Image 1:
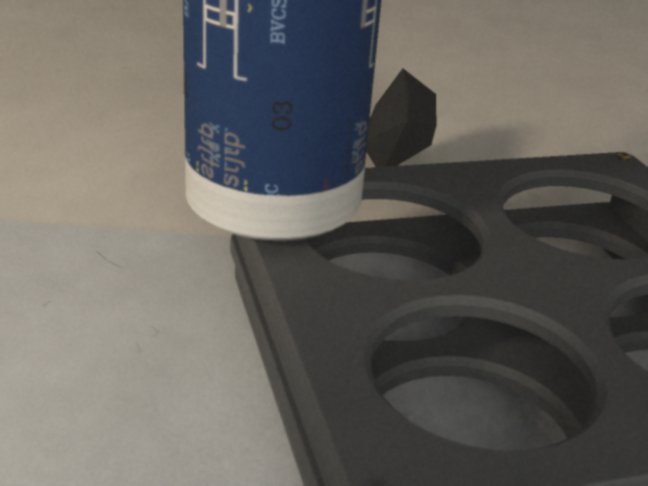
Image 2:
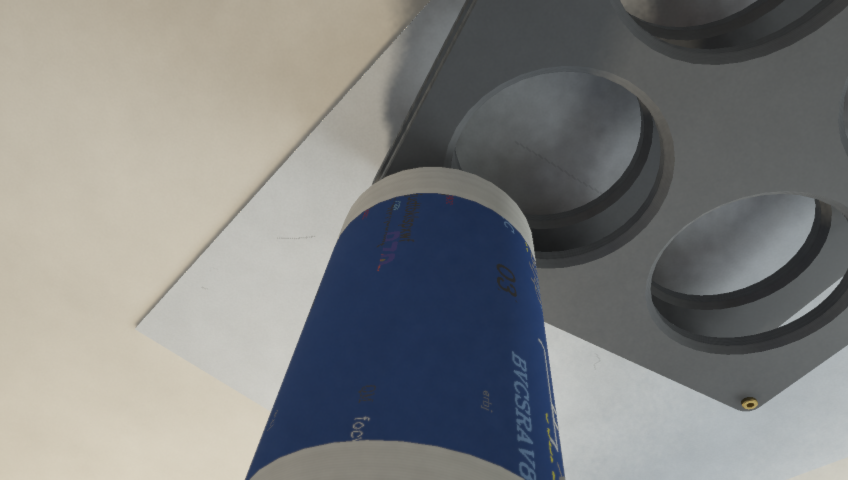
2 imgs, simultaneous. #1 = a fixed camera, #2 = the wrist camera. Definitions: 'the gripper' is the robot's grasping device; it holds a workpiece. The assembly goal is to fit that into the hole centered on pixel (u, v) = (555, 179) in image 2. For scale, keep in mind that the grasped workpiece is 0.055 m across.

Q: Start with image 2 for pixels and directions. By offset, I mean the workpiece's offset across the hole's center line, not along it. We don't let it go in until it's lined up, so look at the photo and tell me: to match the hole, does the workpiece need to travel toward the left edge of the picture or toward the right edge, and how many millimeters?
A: Toward the right edge, 33.4 mm

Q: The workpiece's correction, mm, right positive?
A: 33.4 mm

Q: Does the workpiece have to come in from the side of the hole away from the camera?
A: Yes

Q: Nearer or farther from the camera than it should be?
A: farther
